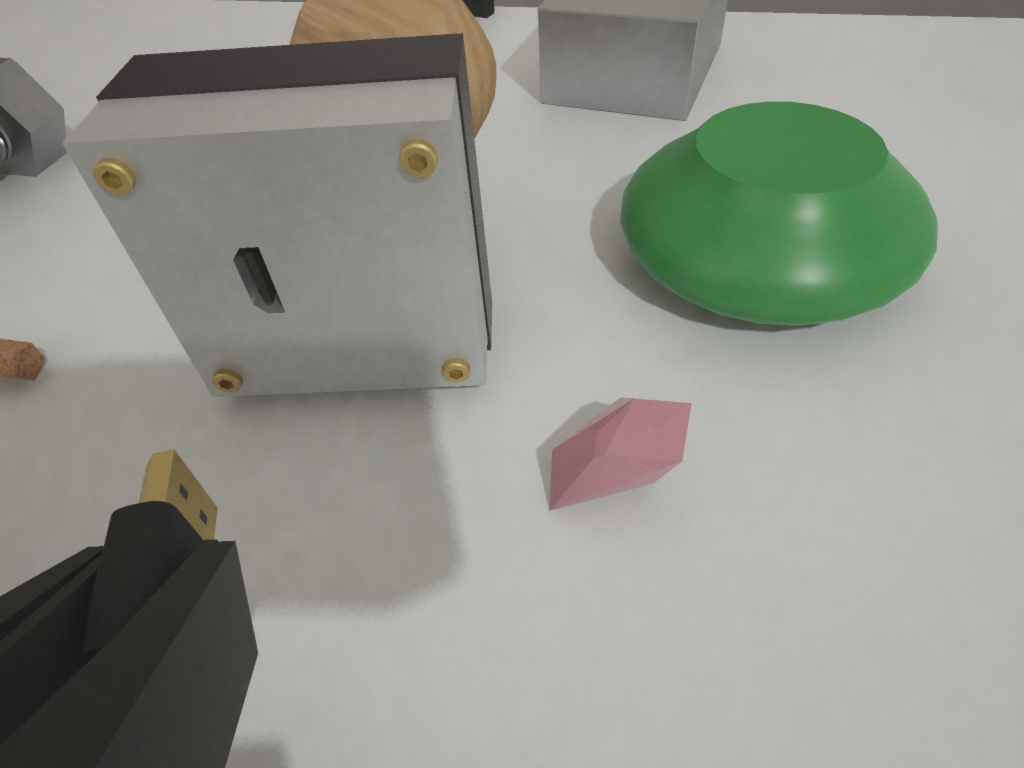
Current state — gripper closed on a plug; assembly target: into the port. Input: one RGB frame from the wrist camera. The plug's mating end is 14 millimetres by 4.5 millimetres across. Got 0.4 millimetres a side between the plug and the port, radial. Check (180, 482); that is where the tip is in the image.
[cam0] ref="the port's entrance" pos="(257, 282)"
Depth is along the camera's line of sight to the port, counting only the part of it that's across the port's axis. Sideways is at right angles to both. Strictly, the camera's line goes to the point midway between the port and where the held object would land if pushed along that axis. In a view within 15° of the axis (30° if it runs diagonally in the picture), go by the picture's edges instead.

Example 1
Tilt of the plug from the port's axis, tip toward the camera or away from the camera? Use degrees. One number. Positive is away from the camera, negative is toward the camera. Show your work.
If it were straight, the plug would be seen about 60° from end-on
It's seen about 54° from end-on
Its back end leans 60 - 54 = 6° toward the camera, so its tip points away from the camera
So: 6
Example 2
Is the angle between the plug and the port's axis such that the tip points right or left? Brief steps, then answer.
Tip at (180, 482)
10 mm back along its center line: (170, 547)
If it were straight, that would be at (154, 549)
The difference has a component of 14.0 px right
At about 8.68 px/mm, that's 14.0 / 8.68 = 1.6 mm
Its back end leans asin(1.6 / 10) = 9° that way, so its tip points left
So: left
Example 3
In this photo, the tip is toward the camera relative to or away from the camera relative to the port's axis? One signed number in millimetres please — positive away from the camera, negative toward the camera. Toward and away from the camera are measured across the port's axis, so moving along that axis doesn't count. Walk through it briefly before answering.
Tip at (180, 482), port at (257, 282)
Gap along the axis ≈ 42.3 mm
Pushed straight in, it lands at (258, 281)
Its miss has a component of 0.4 px toward the camera
Scale that way ≈ 4.11 px/mm
Offset = 0.4 / 4.11 = 0.1 mm
So: -0.1
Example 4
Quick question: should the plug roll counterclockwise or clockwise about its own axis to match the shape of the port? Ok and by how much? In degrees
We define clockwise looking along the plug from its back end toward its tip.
clockwise, 1 degree
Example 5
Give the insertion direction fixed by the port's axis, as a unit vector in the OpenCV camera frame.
[0.00, -0.74, 0.67]
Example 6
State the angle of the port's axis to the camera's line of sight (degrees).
43 degrees
